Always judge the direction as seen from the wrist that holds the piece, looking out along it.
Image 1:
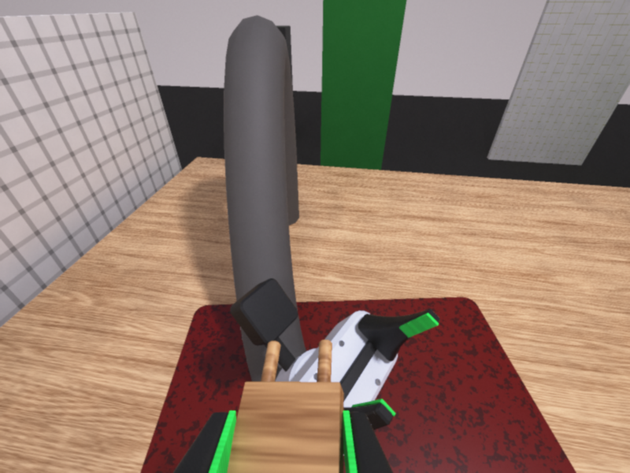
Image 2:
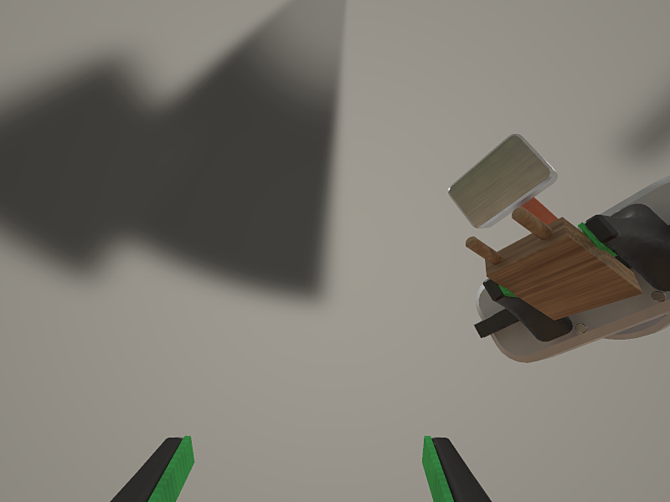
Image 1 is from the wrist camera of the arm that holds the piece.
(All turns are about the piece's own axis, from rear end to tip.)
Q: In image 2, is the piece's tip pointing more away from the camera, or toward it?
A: toward

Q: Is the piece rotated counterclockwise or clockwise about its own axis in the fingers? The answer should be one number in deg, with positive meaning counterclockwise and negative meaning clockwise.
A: 11
